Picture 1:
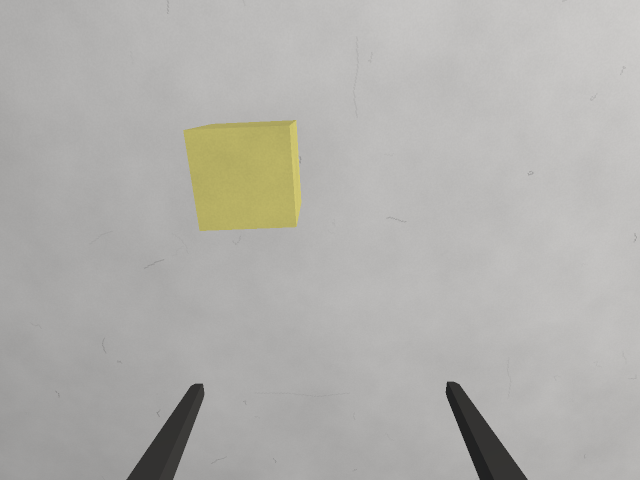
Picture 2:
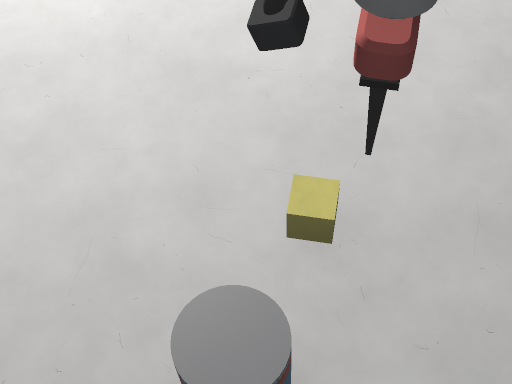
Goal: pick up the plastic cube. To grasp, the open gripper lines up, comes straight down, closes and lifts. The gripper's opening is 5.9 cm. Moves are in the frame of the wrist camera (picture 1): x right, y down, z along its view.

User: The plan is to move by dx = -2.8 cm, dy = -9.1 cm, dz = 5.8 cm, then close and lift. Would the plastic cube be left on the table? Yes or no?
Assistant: Yes
